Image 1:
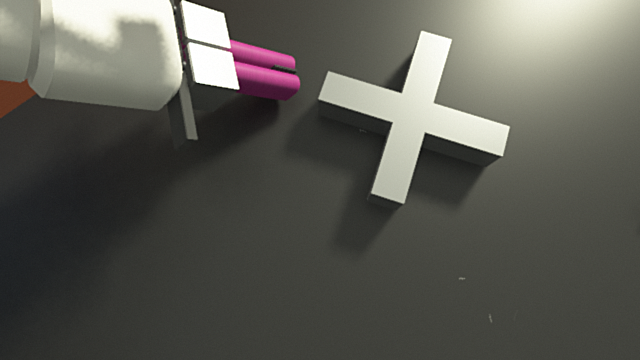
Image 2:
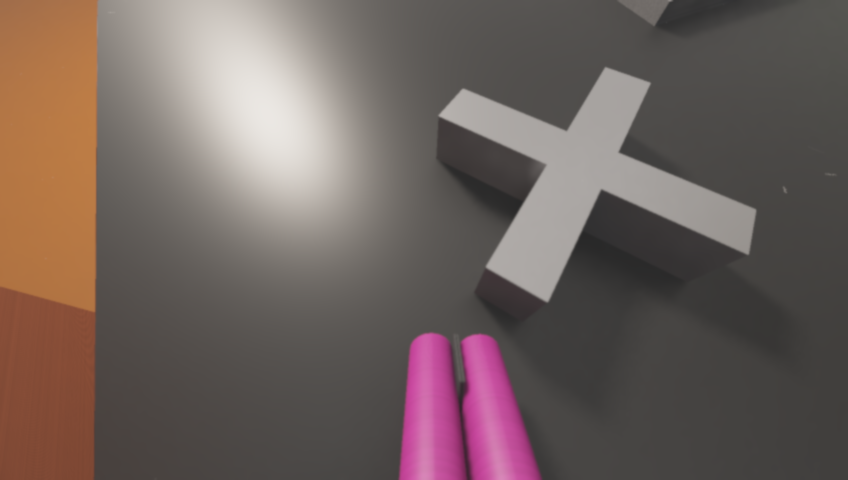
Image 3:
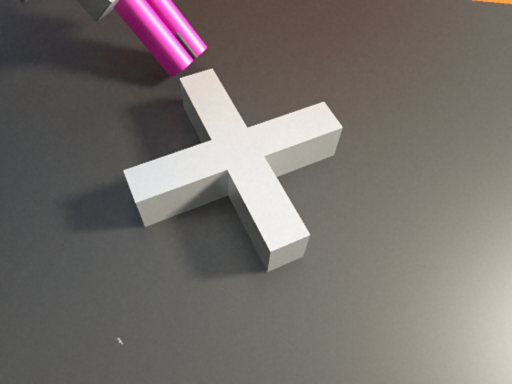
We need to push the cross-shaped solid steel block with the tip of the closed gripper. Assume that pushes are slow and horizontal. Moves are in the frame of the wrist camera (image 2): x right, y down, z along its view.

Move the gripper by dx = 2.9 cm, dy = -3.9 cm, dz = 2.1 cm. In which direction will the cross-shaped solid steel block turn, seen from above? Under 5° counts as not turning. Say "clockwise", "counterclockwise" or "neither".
neither
